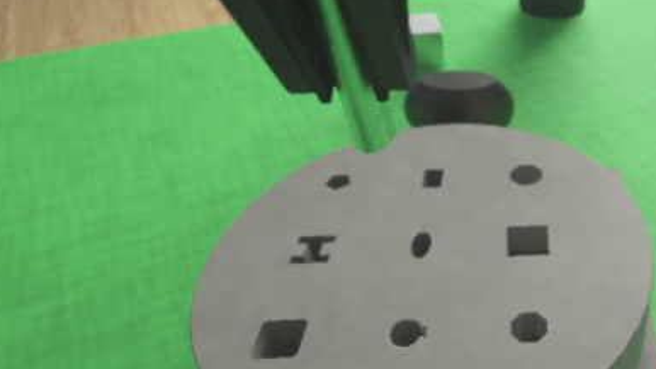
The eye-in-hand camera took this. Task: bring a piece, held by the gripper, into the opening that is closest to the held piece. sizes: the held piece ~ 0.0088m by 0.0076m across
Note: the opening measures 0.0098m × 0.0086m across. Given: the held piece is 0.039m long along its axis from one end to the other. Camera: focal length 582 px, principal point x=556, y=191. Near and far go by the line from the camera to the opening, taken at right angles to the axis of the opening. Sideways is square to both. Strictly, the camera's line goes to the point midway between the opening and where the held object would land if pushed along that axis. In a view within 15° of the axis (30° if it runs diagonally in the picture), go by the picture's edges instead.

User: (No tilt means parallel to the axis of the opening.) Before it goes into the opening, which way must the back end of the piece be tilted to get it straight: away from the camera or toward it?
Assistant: The back end must be tilted 4° away from the camera.
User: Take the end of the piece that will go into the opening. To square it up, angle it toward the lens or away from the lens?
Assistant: Toward the lens
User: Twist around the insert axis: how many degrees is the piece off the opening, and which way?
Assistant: 24°, counterclockwise
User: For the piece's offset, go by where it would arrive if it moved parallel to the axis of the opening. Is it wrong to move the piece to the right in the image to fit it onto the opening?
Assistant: Yes
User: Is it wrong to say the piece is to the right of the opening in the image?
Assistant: No
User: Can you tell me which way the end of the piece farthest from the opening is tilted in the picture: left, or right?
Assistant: Left
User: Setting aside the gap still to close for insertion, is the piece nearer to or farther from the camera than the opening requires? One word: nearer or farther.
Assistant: farther
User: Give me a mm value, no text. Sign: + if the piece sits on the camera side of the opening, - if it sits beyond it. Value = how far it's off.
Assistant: -3
